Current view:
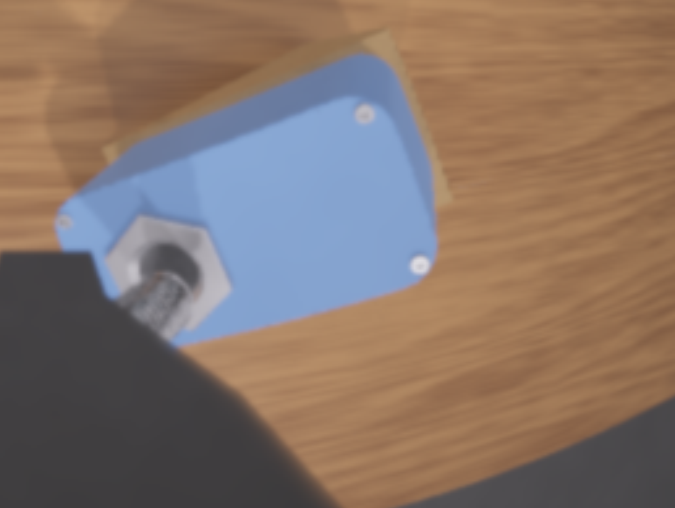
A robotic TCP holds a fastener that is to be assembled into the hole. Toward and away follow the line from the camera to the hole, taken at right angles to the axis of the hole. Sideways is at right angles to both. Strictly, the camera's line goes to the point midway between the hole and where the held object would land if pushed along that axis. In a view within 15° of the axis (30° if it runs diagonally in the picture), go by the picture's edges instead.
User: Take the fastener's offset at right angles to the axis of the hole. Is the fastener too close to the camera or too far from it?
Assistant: Too close
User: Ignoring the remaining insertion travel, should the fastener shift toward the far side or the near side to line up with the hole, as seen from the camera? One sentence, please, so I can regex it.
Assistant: It should shift toward the far side.
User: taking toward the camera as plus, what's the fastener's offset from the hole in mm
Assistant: +3 mm
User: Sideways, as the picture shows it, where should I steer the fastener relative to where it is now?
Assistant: Further left
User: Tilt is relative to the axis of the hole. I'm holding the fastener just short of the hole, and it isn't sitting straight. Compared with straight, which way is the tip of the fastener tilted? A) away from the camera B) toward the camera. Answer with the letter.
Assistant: A
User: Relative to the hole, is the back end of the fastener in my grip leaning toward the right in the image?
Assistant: No
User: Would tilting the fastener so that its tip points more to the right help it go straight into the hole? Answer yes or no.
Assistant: no
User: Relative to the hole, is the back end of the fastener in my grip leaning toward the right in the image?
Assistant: No
